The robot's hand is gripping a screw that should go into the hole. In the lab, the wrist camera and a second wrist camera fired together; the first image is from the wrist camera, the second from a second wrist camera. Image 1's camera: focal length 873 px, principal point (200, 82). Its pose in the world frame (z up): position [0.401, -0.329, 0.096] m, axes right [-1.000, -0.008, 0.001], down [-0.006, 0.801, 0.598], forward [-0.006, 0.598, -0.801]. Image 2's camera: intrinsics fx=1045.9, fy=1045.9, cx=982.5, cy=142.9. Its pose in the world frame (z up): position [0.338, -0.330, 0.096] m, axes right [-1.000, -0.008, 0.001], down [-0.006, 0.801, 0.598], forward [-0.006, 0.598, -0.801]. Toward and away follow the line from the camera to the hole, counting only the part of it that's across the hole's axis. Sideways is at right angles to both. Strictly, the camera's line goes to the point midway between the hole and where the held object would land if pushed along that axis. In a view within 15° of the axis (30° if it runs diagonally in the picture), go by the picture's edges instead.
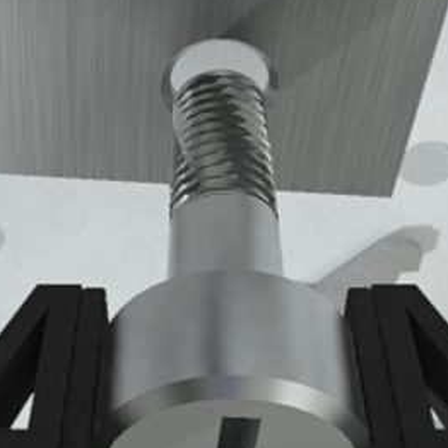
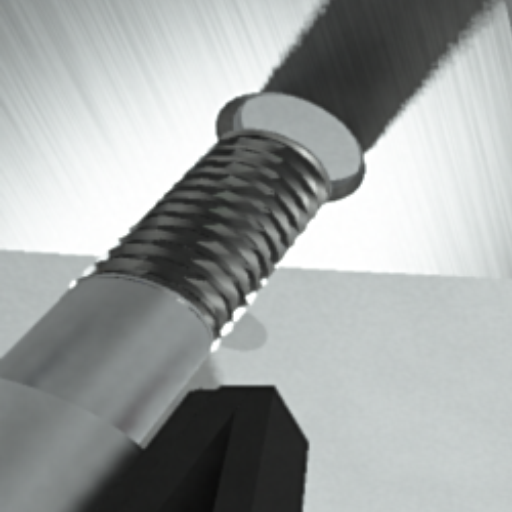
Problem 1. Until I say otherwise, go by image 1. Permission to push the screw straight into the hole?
Yes. It's lined up and straight, so push it straight in.
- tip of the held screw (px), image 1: (220, 105)
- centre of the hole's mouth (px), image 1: (219, 87)
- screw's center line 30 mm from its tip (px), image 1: (227, 347)
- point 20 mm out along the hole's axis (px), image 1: (224, 224)
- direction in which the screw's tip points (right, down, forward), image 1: [0.00, -0.60, 0.80]
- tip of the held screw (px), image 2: (274, 171)
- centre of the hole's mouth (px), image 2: (291, 150)
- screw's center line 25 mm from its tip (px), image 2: (73, 399)
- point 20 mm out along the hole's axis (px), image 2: (148, 314)
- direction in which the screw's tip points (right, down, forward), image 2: [0.00, -0.60, 0.80]
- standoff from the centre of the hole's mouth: 3 mm
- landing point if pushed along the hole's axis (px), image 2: (291, 151)
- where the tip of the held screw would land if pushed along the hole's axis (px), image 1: (219, 88)
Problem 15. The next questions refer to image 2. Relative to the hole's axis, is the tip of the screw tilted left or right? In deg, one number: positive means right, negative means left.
0
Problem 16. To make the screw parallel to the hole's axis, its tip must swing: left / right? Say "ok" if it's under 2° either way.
ok
